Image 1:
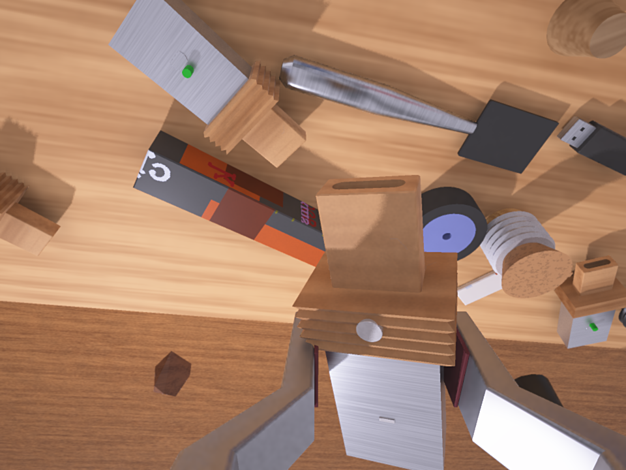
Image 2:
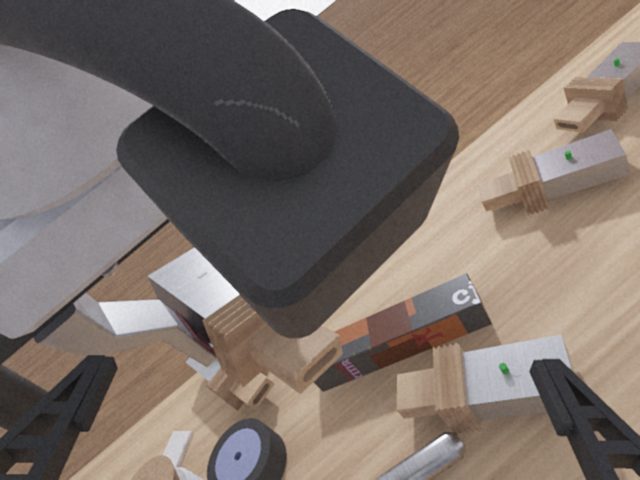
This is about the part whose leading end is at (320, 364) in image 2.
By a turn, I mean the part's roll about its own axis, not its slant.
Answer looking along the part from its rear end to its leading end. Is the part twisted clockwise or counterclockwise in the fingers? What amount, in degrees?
Counterclockwise, 19°
